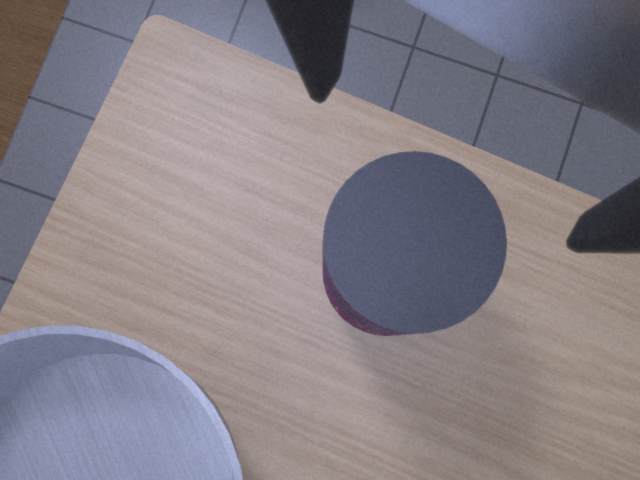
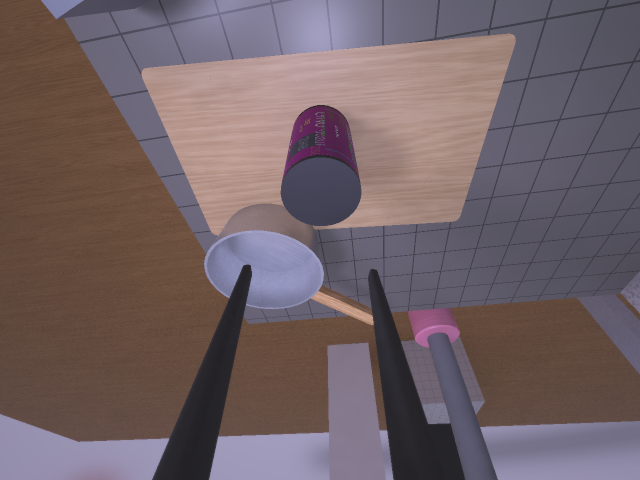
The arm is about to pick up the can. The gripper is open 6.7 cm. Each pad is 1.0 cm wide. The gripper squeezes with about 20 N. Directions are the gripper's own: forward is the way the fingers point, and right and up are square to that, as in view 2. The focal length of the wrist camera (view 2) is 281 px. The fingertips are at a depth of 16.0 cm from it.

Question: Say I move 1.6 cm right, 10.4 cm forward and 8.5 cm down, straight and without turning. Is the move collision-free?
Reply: Yes
